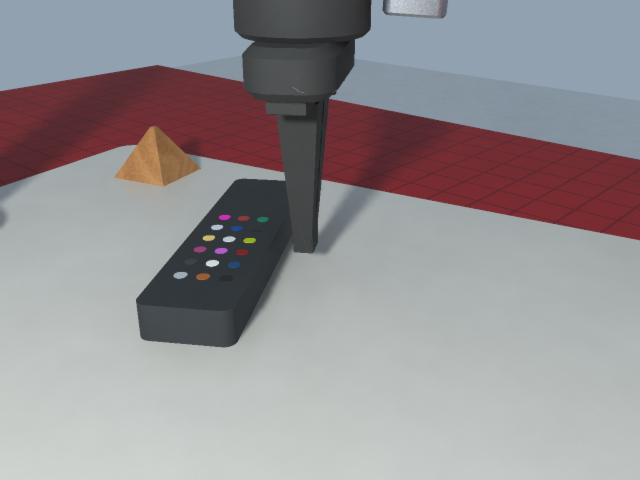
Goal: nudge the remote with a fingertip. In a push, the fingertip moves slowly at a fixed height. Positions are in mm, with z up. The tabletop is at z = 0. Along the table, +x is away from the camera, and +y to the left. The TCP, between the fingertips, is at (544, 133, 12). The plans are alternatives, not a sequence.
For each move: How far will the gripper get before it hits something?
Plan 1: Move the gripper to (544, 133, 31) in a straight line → All the way
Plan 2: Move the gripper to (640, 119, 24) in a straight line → All the way
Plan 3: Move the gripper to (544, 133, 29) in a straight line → All the way
